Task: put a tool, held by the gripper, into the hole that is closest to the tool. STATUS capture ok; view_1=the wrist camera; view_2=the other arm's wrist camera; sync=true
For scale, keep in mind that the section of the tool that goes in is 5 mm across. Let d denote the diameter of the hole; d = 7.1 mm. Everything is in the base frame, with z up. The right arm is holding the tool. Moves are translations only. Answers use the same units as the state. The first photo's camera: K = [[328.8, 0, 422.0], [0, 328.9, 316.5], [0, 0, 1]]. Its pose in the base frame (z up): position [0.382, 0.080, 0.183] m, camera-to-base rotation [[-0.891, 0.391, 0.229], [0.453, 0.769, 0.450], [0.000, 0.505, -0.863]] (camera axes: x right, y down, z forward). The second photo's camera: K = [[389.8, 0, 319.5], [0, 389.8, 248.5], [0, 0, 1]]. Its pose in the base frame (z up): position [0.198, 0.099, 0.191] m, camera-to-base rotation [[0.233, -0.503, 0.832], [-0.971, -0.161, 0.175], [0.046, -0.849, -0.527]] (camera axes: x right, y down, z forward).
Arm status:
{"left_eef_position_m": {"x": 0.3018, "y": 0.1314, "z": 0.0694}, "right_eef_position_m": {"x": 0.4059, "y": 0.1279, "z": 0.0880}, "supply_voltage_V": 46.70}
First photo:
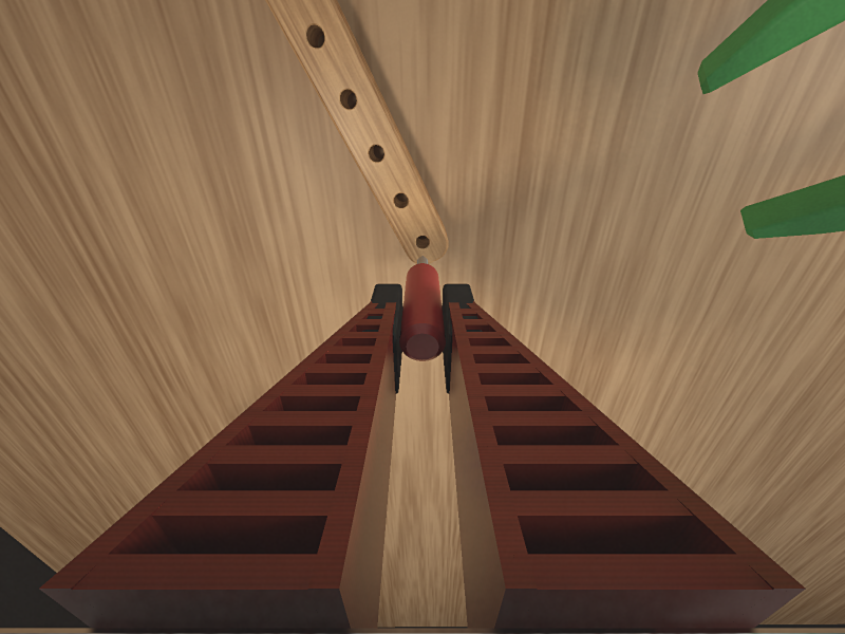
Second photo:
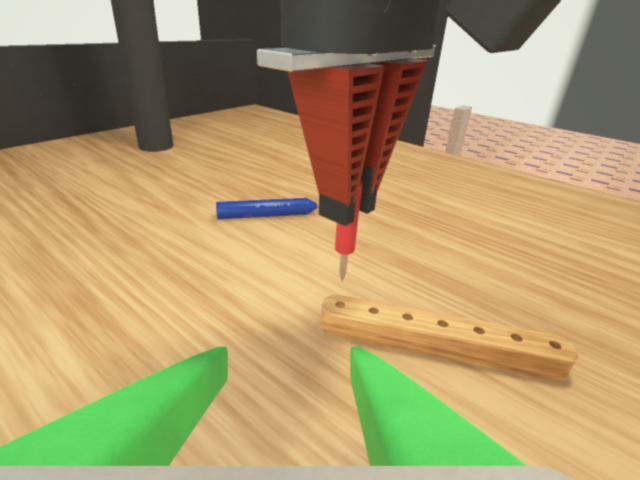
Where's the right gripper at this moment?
{"x": 0.4059, "y": 0.1279, "z": 0.0880}
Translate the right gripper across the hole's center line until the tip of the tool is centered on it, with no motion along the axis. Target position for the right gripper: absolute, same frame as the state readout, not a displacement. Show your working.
Now at {"x": 0.4059, "y": 0.1279, "z": 0.0880}
Move by {"x": -0.0003, "y": -0.0006, "z": 0.0000}
x: 0.4059 - 0.0003 = 0.4056
y: 0.1279 - 0.0006 = 0.1273
z: 0.0880 + 0.0000 = 0.0880
Final answer: {"x": 0.4056, "y": 0.1273, "z": 0.0880}
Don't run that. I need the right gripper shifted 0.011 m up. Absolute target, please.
{"x": 0.4059, "y": 0.1279, "z": 0.0990}
